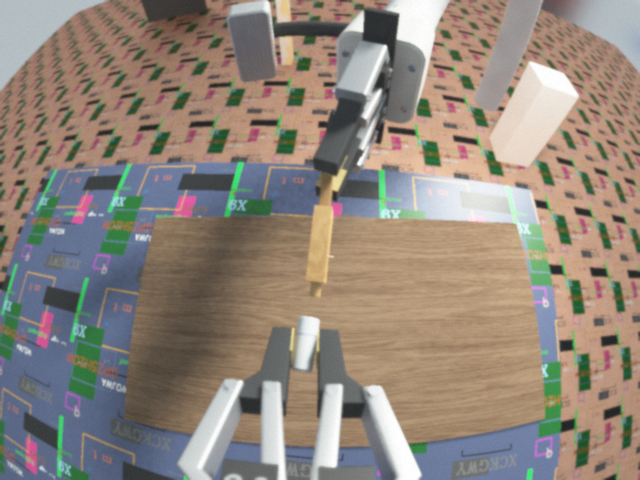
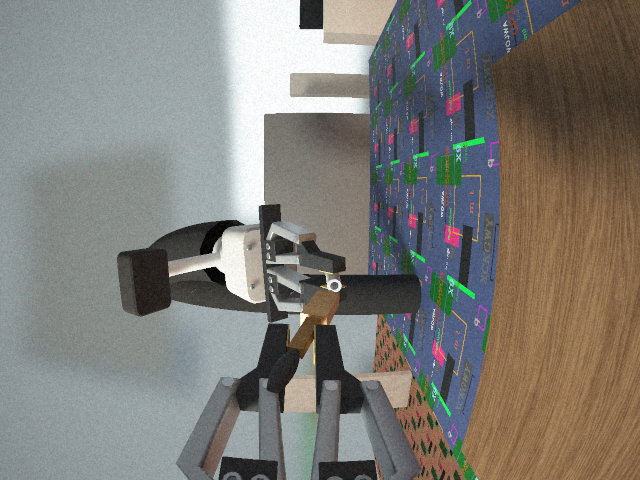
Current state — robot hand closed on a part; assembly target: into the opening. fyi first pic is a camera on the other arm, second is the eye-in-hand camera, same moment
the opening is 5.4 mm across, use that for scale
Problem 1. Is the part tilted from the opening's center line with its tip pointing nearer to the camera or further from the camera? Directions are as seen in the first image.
Further
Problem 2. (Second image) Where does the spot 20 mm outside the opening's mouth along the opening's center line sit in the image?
x=337, y=298
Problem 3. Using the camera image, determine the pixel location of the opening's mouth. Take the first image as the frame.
x=309, y=319
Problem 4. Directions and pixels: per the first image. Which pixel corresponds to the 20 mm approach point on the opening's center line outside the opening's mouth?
x=315, y=278
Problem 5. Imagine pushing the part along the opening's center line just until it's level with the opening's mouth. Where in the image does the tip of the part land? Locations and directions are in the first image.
x=311, y=317
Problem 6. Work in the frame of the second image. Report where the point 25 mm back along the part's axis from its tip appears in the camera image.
x=321, y=309
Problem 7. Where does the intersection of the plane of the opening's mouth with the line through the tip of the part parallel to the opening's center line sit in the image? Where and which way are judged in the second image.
x=329, y=287
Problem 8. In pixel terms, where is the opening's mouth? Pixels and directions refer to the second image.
x=334, y=285
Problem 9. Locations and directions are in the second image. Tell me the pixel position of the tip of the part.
x=330, y=293
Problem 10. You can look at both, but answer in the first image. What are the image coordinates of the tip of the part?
x=314, y=296
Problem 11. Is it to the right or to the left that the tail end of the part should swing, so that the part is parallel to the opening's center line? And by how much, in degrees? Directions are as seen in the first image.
Right, 2 degrees
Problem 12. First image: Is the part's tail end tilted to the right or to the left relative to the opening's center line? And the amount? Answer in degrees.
Left, 2 degrees
